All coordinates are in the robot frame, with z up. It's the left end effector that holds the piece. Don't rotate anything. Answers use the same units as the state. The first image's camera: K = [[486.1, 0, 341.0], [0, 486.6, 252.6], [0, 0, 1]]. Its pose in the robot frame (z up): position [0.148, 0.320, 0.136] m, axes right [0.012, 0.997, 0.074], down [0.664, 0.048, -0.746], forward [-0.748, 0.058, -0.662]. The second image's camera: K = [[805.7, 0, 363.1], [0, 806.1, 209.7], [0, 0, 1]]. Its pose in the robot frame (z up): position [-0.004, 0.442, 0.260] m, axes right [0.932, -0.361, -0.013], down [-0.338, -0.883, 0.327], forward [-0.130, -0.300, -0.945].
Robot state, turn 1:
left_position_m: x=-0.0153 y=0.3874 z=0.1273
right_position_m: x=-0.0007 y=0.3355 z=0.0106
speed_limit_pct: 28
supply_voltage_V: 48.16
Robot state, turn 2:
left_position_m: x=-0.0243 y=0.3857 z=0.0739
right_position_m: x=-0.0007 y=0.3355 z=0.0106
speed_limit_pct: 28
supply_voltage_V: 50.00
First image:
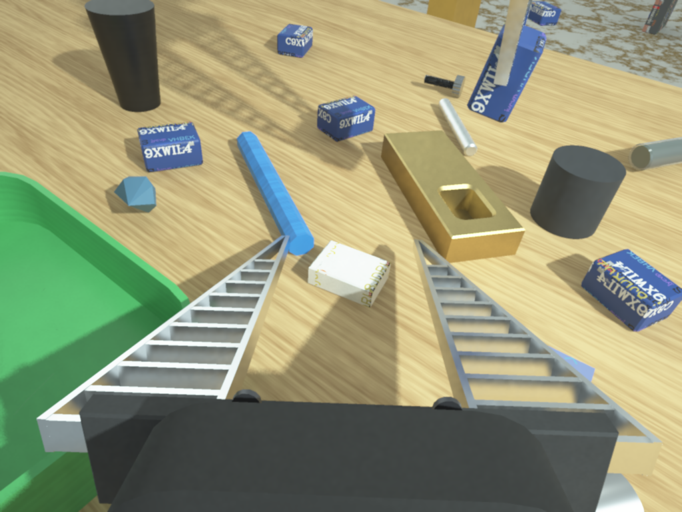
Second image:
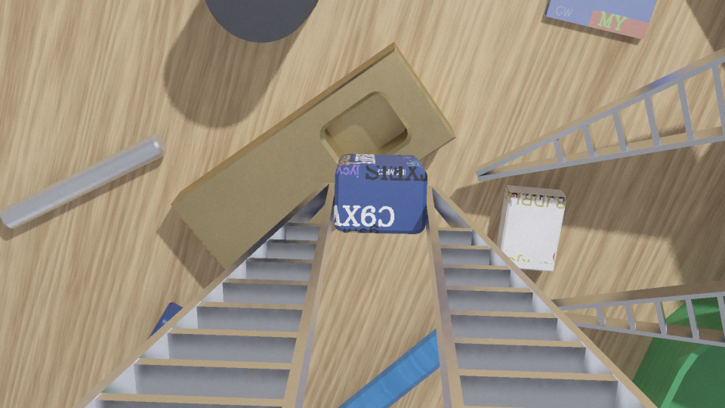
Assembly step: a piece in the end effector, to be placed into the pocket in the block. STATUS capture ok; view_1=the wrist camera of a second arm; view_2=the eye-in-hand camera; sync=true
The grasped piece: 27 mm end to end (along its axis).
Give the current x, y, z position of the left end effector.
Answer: x=-0.0243 y=0.3857 z=0.0739
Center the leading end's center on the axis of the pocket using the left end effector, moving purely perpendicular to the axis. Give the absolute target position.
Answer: x=-0.0272 y=0.3888 z=0.0739
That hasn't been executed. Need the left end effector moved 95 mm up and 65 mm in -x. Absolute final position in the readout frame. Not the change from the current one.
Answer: x=-0.0893 y=0.3857 z=0.1689
